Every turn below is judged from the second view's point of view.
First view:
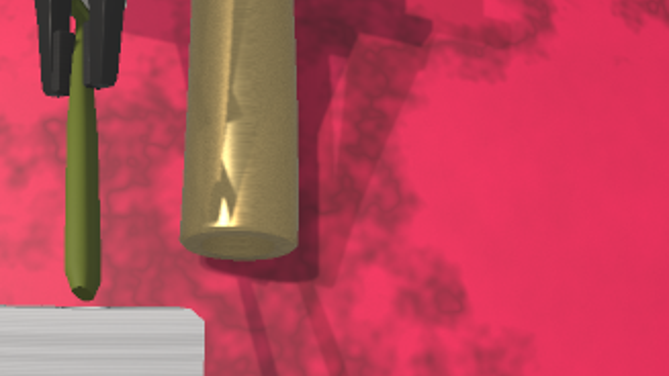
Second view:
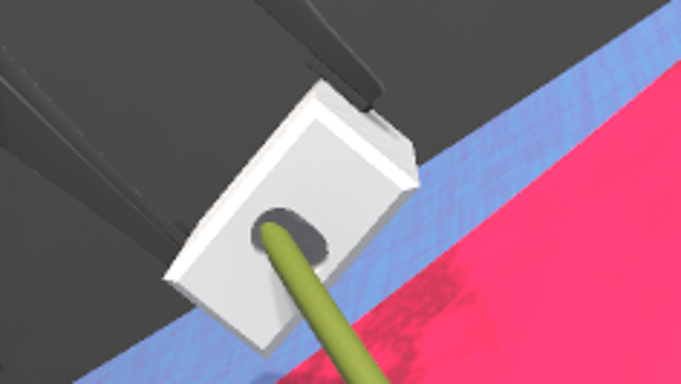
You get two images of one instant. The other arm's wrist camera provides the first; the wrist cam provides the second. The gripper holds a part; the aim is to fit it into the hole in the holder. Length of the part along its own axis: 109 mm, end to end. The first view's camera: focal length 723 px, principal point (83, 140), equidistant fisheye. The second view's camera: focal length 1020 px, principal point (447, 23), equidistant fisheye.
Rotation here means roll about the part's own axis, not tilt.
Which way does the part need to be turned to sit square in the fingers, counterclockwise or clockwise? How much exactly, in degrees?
9° clockwise
